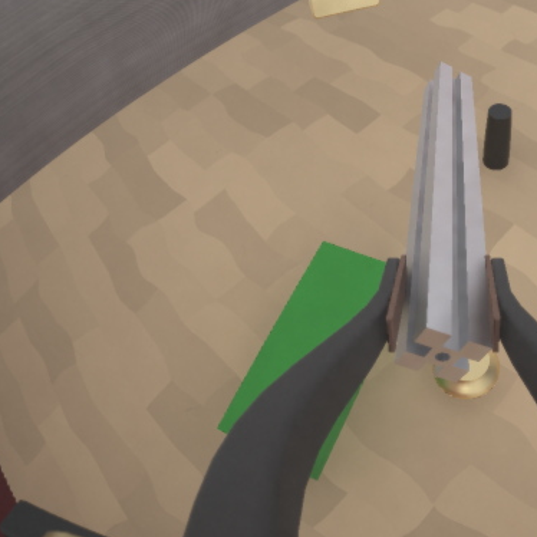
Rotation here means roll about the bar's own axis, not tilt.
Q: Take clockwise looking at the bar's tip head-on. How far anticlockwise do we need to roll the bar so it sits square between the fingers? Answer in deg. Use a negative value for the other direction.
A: -29
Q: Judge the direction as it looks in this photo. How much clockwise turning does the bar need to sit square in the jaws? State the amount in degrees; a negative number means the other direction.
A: -29
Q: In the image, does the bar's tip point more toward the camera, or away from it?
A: Away
